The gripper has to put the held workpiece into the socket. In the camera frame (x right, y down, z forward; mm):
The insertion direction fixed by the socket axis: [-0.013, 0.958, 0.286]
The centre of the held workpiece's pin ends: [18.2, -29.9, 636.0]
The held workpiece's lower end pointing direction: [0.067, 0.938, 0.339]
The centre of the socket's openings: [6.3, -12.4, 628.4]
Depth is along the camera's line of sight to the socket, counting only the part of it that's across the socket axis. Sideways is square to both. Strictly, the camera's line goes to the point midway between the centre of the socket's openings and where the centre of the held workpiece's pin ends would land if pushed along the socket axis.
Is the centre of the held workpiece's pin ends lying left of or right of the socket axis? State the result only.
right
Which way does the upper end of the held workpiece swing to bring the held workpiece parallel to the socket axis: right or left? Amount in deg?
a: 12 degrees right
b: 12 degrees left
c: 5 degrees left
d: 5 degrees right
d
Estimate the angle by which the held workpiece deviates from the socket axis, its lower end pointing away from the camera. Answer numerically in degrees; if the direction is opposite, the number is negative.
3
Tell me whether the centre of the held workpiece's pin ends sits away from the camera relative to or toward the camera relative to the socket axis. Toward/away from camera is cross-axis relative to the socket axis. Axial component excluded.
away
